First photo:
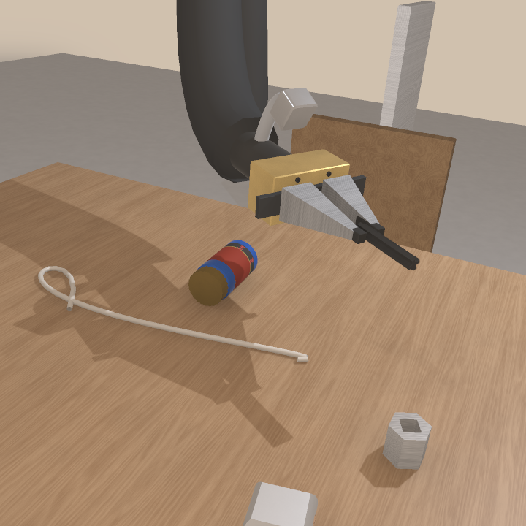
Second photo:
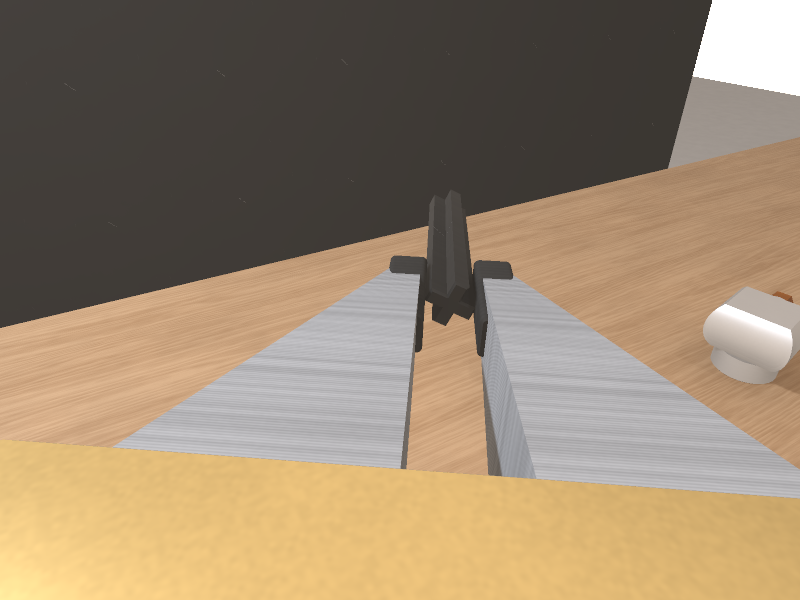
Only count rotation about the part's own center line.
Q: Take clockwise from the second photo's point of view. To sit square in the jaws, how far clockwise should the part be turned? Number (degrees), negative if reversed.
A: -23.6
